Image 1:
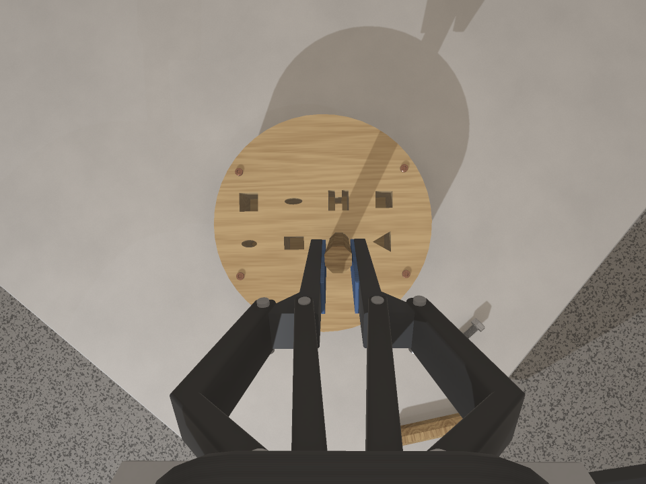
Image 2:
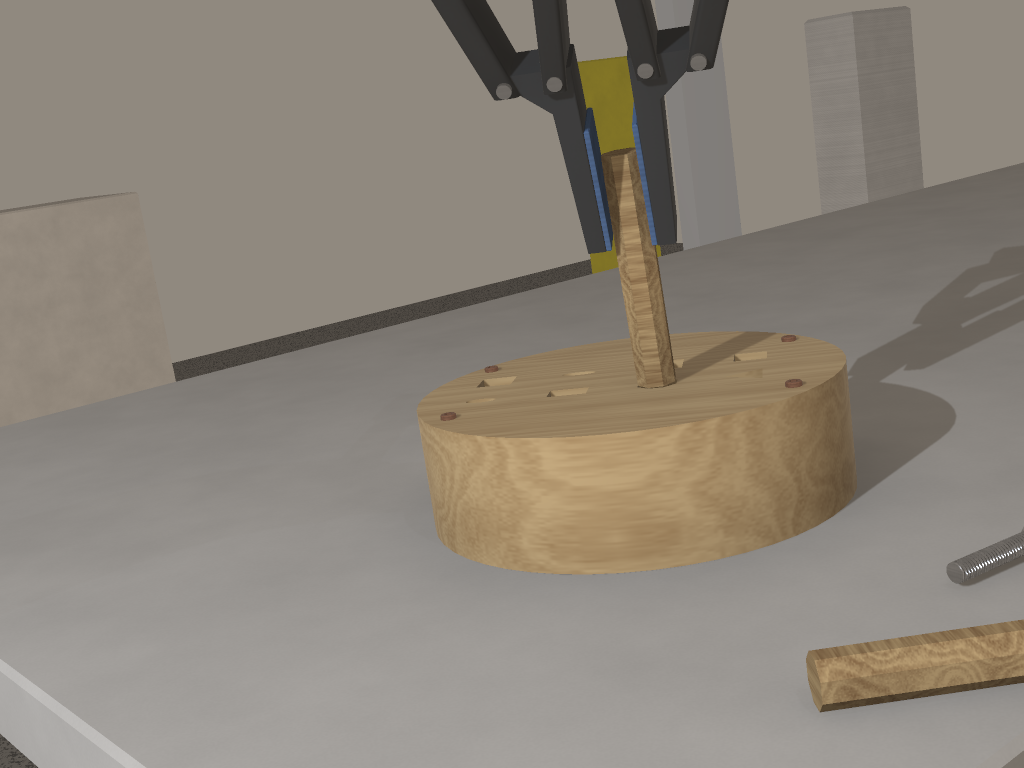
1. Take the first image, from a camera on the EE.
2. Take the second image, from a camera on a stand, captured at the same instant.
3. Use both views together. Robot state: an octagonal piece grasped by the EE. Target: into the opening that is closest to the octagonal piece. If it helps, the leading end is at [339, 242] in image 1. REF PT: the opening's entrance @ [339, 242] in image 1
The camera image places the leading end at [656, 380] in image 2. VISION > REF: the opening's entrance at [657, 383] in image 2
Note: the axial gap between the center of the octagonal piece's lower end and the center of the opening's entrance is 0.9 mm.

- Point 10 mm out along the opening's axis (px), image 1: [339, 242]
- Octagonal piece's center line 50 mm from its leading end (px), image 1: [338, 252]
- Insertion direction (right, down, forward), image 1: [0.03, 0.01, 1.00]
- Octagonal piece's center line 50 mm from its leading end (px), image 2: [633, 235]
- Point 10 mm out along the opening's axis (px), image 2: [653, 354]
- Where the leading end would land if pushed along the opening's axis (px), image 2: [657, 383]
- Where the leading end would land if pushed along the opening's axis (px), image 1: [339, 242]
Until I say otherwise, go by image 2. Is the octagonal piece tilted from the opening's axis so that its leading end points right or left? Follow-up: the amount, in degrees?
Right, 2°
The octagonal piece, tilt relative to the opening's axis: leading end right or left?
Right
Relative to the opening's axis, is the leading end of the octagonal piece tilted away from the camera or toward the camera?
Away
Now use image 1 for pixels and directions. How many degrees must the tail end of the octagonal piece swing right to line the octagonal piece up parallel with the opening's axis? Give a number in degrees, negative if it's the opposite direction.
1
